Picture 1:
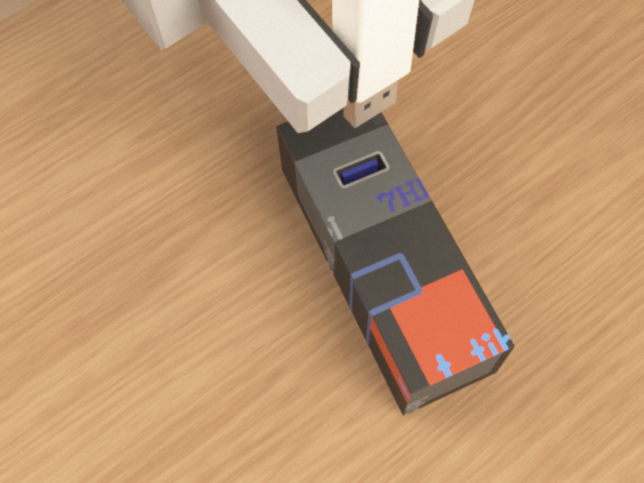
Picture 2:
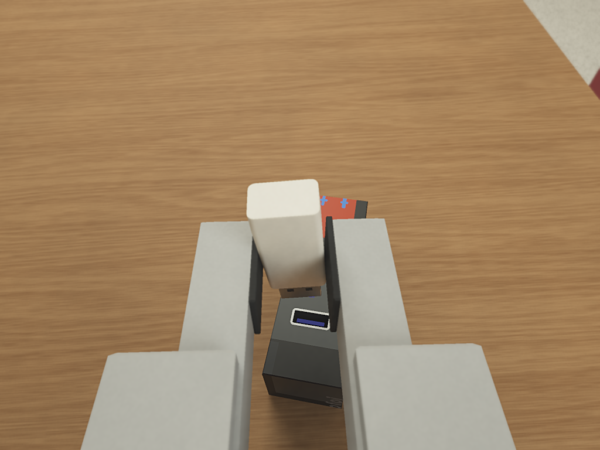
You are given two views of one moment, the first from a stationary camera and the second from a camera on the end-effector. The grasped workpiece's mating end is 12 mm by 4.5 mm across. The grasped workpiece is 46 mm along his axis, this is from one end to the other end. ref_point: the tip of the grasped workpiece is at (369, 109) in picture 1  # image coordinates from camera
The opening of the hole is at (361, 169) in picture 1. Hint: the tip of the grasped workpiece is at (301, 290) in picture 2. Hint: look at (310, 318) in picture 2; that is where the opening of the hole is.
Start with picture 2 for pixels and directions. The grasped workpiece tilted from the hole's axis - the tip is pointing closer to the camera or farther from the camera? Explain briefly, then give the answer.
Tip at (301, 290)
30 mm back along its center line: (290, 239)
If it were straight, that would be at (297, 232)
The difference has a component of 6.5 px closer to the camera
At about 3.39 px/mm, that's 6.5 / 3.39 = 1.9 mm
Its back end leans asin(1.9 / 30) = 4° that way, so its tip points farther from the camera
Answer: farther
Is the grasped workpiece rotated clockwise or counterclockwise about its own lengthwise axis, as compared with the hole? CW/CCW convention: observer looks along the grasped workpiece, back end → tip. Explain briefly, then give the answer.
Across its tip, its midline runs from (281, 291) to (321, 289)
Matched to the hole, that would run from (281, 287) to (320, 293)
So it's rolled about 12° counterclockwise
Answer: counterclockwise
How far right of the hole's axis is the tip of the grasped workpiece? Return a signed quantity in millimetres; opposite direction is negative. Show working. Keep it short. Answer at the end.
Tip at (301, 290), hole at (310, 318)
Gap along the axis ≈ 23.6 mm
Pushed straight in, it lands at (303, 323)
Its miss has a component of 7.9 px left
Scale that way ≈ 2.89 px/mm
Offset = 7.9 / 2.89 = 2.7 mm
Answer: -2.7
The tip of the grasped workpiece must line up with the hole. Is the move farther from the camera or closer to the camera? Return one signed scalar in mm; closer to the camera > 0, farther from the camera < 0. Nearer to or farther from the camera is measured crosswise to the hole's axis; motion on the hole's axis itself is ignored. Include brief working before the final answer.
Picture 2: tip at (301, 290), hole at (310, 318)
Picture 1: tip at (369, 109), hole at (361, 169)
Let g be the gap along the axis, d the offset away from picture 2's camera, and s the offset to the right in picture 2
s ≈ -2.7 mm
In picture 2 it looks 8.3 mm out along the axis: 0.41 g + 0.91 d + 0.02 s = 8.3
In picture 1 it looks 13.8 mm out along the axis: 0.48 g - 0.67 d - 0.57 s = 13.8
Solving: g = 23.5 mm, d = -1.4 mm
Answer: -1.4
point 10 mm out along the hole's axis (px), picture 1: (362, 149)
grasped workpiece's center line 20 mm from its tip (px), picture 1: (373, 50)
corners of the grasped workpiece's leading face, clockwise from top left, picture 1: (342, 116), (383, 90), (396, 103), (354, 128)
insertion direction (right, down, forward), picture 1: [0.03, 0.41, 0.91]
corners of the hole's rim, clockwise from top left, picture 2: (294, 309), (329, 315), (327, 328), (292, 322)
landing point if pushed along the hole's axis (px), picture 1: (366, 160)
